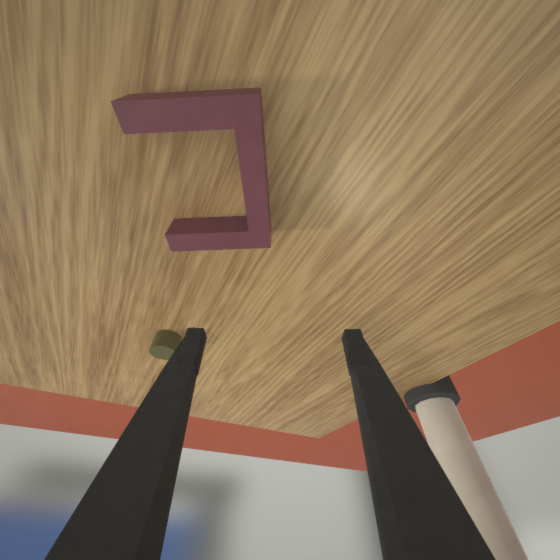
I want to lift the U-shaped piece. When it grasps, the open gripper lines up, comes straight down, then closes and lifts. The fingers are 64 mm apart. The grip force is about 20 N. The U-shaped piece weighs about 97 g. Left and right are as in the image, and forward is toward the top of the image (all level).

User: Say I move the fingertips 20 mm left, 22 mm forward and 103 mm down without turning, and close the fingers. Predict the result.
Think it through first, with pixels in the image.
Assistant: Open fingertips: (201, 191) and (292, 192)
Their height above the table: 30 mm
Way in: clear.
Between the pads: nothing. They close 5 mm short of it.
Answer: The fingers miss it, and close on air.

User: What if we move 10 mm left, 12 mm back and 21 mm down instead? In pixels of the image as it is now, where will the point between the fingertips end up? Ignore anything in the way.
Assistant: (257, 314)

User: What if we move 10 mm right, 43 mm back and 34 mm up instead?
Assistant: (295, 442)
